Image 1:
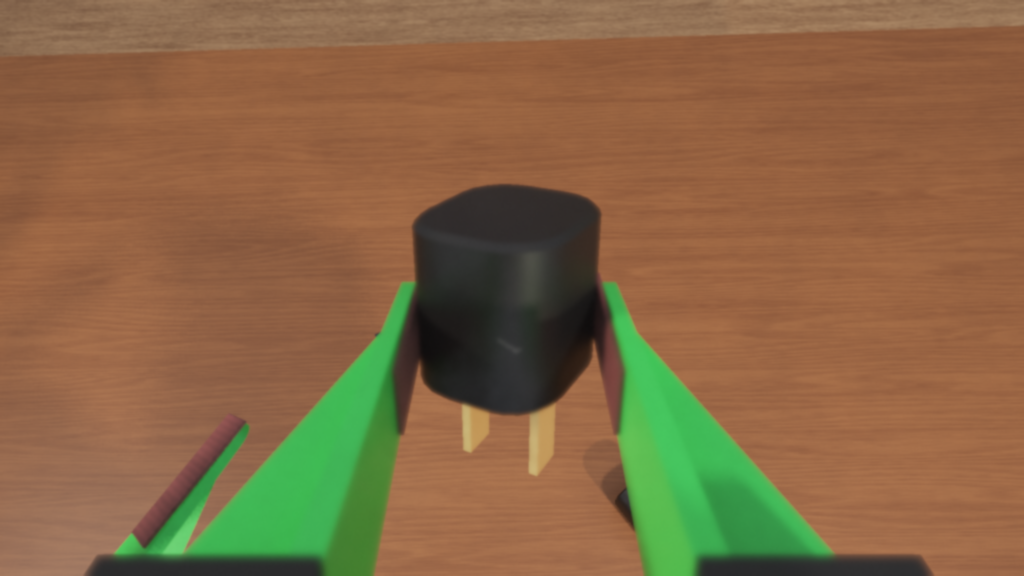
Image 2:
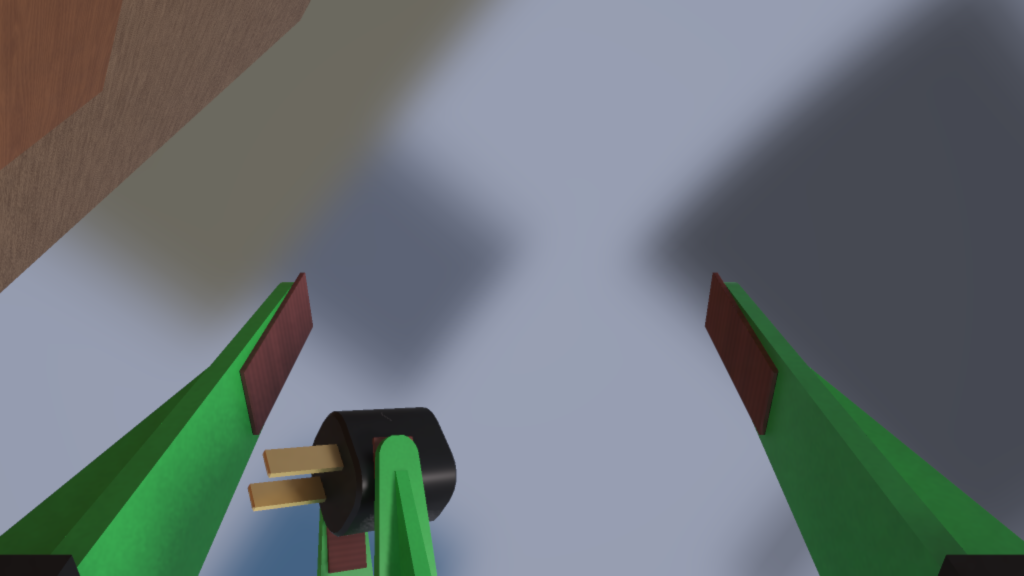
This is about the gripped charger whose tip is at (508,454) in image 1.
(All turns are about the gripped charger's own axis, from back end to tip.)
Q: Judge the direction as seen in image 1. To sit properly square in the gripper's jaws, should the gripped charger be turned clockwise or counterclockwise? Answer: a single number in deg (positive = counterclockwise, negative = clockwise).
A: 28
